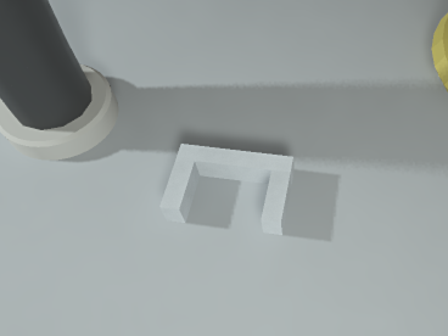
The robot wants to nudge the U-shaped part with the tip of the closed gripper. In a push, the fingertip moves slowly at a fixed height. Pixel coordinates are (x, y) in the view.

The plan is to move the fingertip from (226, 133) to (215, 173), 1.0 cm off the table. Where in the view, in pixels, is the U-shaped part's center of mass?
(232, 180)

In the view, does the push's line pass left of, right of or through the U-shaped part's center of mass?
Left of it

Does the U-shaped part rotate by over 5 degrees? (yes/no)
yes
